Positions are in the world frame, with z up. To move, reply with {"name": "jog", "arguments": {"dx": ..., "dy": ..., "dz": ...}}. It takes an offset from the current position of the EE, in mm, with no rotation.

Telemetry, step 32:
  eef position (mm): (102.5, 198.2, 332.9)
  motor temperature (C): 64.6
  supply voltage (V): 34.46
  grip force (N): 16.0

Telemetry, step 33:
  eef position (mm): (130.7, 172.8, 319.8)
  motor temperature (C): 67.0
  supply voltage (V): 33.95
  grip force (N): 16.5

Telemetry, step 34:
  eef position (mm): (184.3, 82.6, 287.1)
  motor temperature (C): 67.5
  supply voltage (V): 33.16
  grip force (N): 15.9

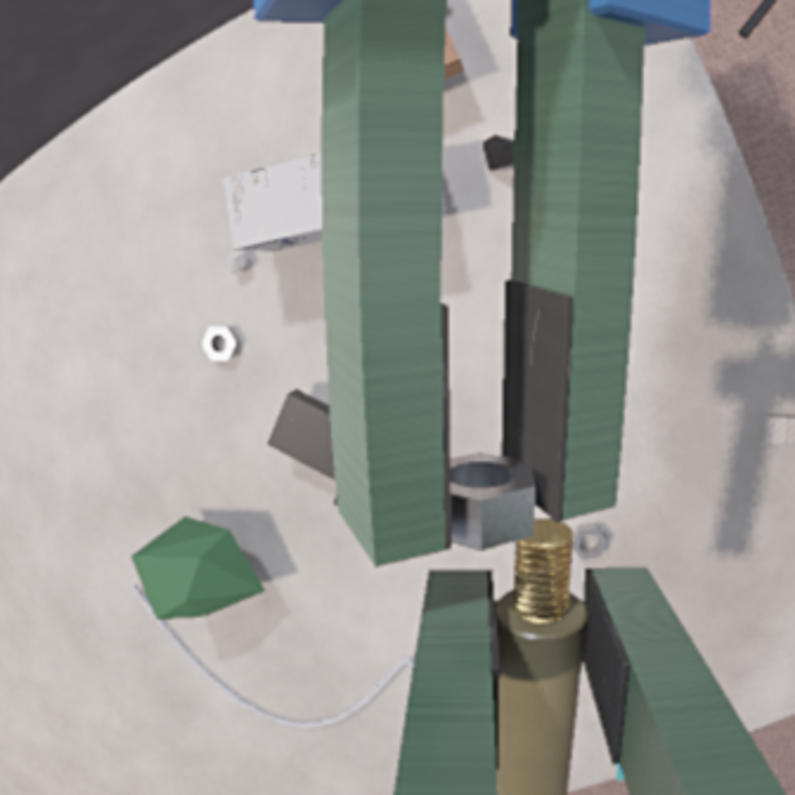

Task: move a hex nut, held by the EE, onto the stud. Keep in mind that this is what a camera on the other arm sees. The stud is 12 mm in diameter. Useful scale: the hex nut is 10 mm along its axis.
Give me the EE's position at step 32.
(102.5, 198.2, 332.9)

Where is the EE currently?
(184.3, 82.6, 287.1)
